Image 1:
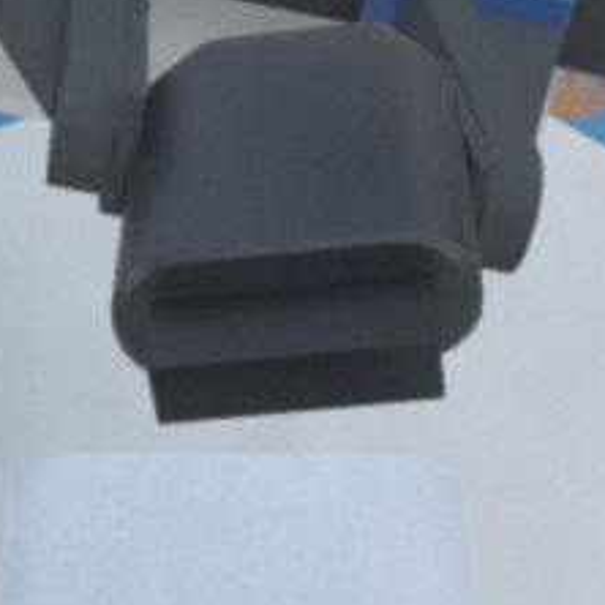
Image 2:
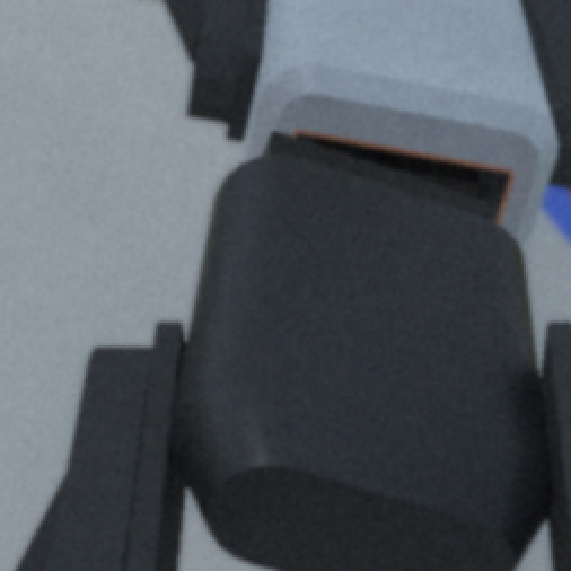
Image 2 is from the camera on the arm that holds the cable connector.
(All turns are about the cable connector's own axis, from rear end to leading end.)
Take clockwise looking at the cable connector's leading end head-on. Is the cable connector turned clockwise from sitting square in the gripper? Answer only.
No
